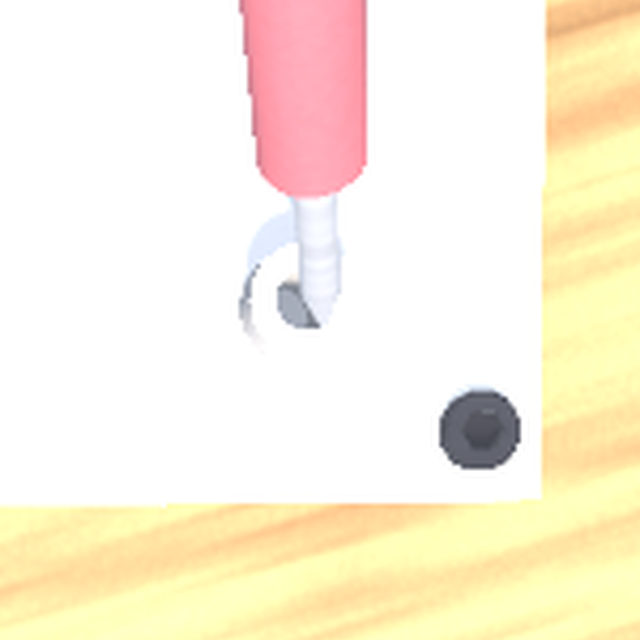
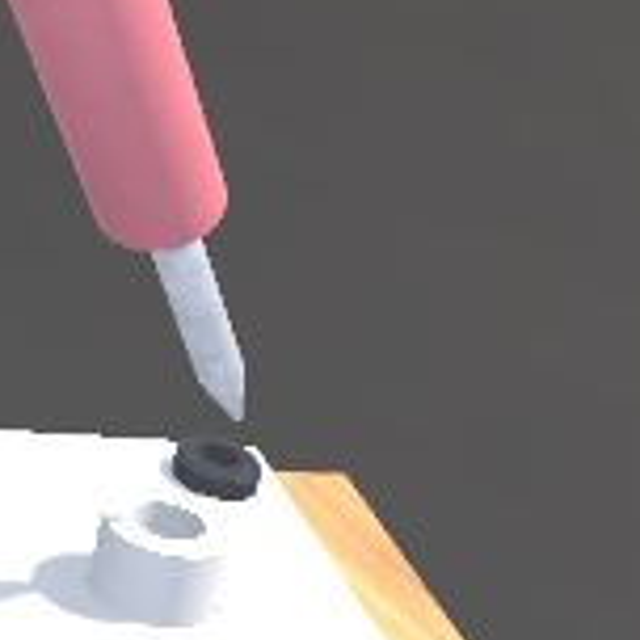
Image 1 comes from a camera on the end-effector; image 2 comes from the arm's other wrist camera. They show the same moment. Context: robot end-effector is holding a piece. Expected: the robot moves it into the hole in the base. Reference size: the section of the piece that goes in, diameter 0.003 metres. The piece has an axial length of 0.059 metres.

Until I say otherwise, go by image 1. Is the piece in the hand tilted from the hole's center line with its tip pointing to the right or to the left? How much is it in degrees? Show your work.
Tip at (323, 326)
30 mm back along its center line: (304, 26)
If it were straight, that would be at (426, 269)
The difference has a component of 106.4 px to the left
At about 16.52 px/mm, that's 106.4 / 16.52 = 6.4 mm
Its back end leans asin(6.4 / 30) = 12° that way, so its tip points to the right
=> right, 12 degrees
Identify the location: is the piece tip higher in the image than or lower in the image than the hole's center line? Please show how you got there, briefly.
Tip at (323, 326), hole at (305, 299)
Gap along the axis ≈ 8.2 mm
Pushed straight in, it lands at (302, 338)
Its miss has a component of 38.6 px toward the bottom of the picture
Scale that way ≈ 12.91 px/mm
Offset = 38.6 / 12.91 = 3.0 mm
=> lower
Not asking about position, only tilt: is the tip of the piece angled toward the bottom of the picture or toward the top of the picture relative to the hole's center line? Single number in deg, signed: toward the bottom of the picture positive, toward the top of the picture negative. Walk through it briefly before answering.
Tip at (323, 326)
30 mm back along its center line: (304, 26)
If it were straight, that would be at (426, 269)
The difference has a component of 258.3 px toward the top of the picture
At about 17.04 px/mm, that's 258.3 / 17.04 = 15.2 mm
Its back end leans asin(15.2 / 30) = 30° that way, so its tip points toward the bottom of the picture
=> 30
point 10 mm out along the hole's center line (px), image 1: (331, 282)
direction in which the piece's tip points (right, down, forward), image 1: [0.15, 0.44, 0.88]
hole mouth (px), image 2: (169, 520)
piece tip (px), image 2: (237, 418)
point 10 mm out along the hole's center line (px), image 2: (198, 388)
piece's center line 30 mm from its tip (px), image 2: (102, 38)
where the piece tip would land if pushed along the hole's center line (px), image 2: (212, 524)
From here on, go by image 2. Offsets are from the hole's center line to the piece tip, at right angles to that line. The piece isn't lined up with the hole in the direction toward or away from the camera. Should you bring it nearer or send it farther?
Nearer
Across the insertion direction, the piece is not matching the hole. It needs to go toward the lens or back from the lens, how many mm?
Toward the lens, 1.1 mm.
